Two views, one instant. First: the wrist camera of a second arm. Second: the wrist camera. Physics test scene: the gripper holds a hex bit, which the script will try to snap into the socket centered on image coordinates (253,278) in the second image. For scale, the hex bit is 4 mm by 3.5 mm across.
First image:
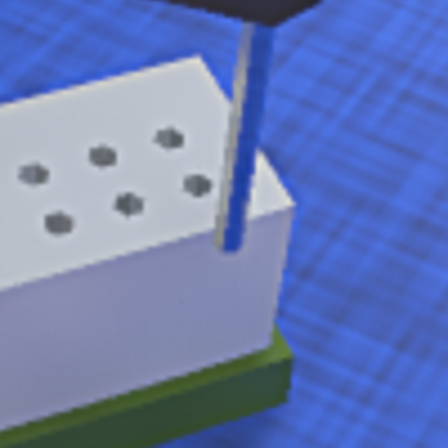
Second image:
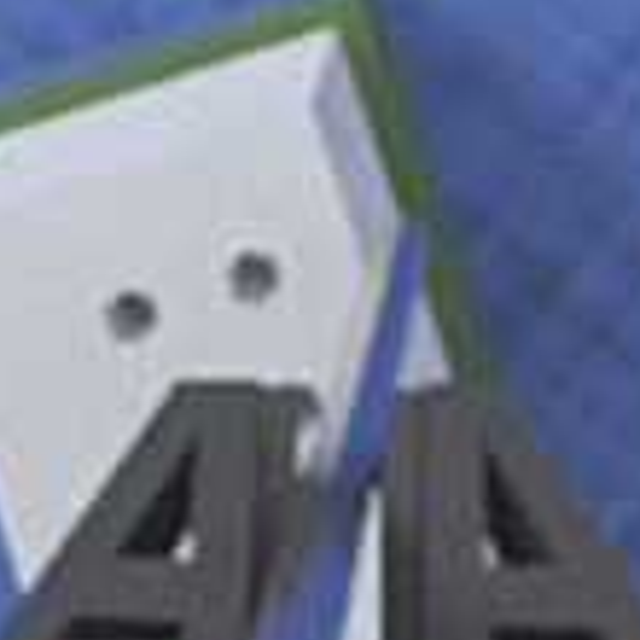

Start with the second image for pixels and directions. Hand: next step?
Tilt the hex bit's rear end 2° right, pivoting on its leading end. Twist it 19° counterclockwise, as seen from its rear end. Shift the hex bit 10 mm left and 5 mm away from the camera. Then guide it straight in.
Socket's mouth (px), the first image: [197, 185]
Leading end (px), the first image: [227, 244]
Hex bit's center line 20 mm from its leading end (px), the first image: [244, 130]
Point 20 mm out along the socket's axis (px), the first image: [210, 74]
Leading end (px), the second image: [401, 242]
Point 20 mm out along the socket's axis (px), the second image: [222, 368]
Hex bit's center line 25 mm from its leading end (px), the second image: [374, 348]
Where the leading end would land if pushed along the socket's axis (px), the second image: [402, 241]
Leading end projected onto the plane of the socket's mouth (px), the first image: [227, 245]
